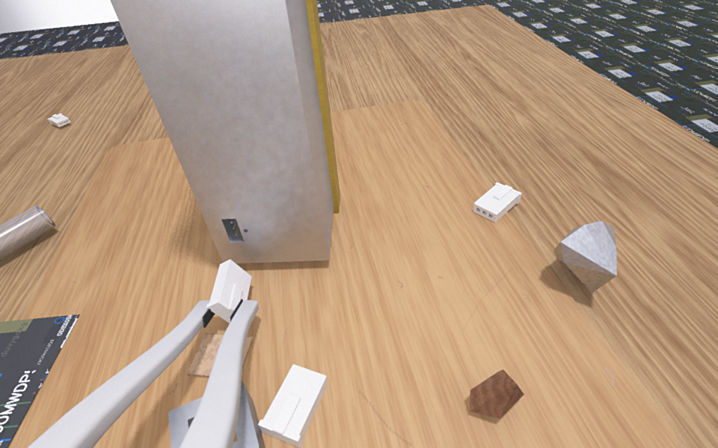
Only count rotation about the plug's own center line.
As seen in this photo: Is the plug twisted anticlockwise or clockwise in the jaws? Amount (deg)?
30 deg anticlockwise

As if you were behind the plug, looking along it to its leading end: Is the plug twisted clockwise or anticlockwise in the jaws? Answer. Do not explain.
Anticlockwise

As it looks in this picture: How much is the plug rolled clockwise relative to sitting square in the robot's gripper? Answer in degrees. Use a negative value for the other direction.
-30
